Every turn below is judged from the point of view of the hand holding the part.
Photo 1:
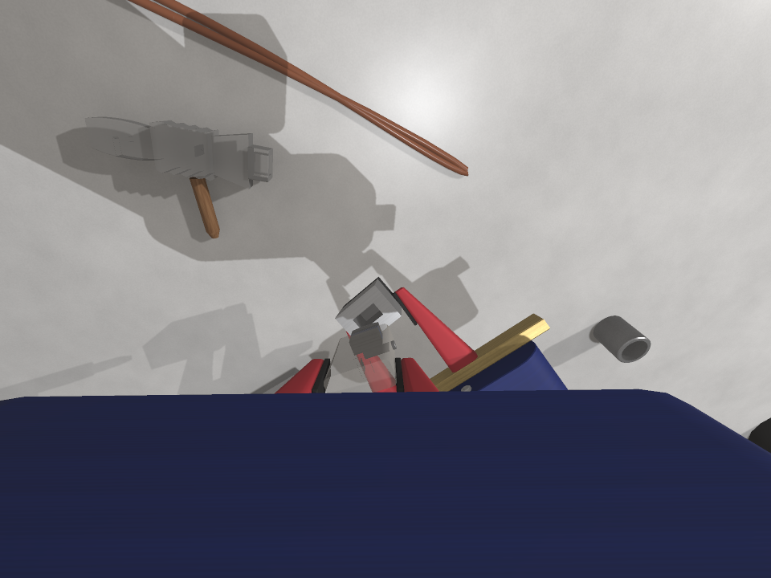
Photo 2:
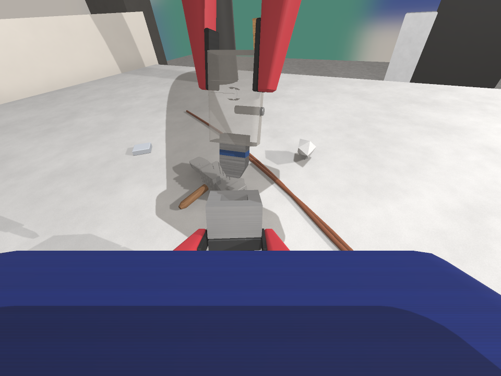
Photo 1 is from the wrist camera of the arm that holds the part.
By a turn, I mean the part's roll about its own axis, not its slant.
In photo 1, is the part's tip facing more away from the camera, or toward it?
away

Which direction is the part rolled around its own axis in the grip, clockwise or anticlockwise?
anticlockwise

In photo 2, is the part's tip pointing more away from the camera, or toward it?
away
